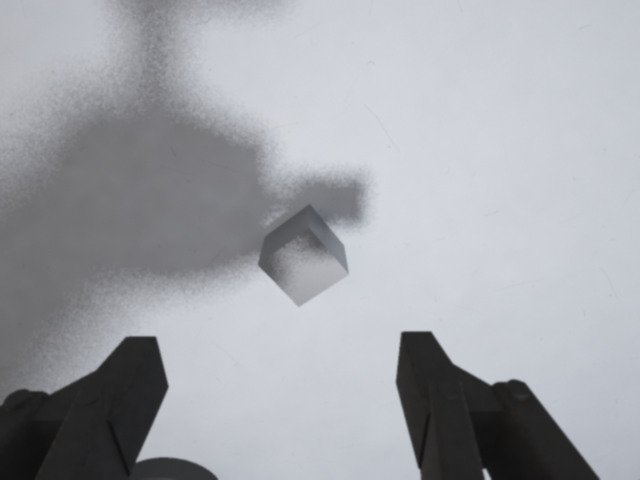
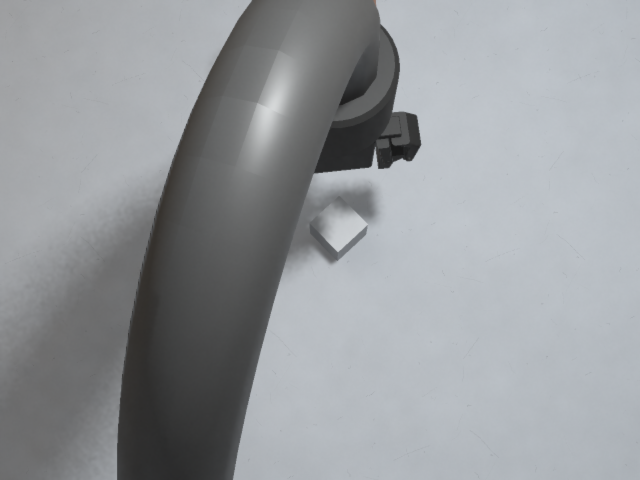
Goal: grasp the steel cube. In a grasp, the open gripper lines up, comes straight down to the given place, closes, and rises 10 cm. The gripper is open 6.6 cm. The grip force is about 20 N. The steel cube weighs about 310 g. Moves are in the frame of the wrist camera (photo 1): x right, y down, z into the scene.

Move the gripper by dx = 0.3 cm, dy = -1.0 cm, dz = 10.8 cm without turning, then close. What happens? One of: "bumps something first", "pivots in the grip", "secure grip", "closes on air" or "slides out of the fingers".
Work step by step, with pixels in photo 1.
Open fingertips: [247, 282] and [363, 280]
Their height above the table: 2.2 cm
Way in: clear.
The fingers overlap it by 1.2 cm from their tips.
They meet a corner or a slope.
That's too steep for friction to hold.
Answer: slides out of the fingers
